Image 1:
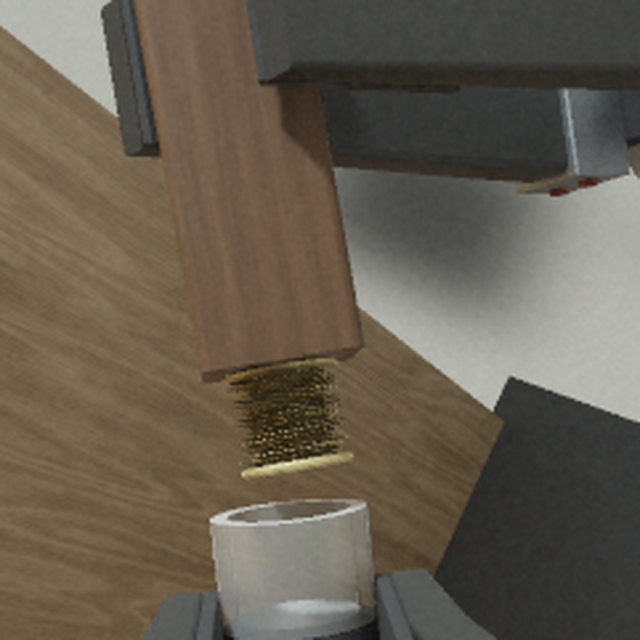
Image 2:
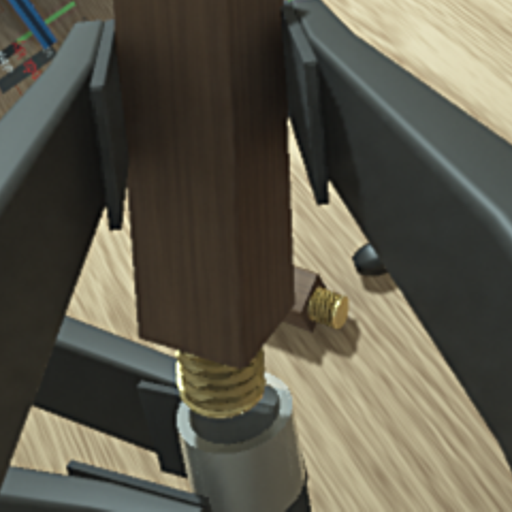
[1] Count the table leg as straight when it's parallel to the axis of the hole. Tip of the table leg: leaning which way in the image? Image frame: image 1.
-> Right

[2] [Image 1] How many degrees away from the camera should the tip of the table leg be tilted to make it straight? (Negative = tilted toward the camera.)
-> 5°

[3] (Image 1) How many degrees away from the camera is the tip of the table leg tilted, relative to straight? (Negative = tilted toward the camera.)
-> -5°

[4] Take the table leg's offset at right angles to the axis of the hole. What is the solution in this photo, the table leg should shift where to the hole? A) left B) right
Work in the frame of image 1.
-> A
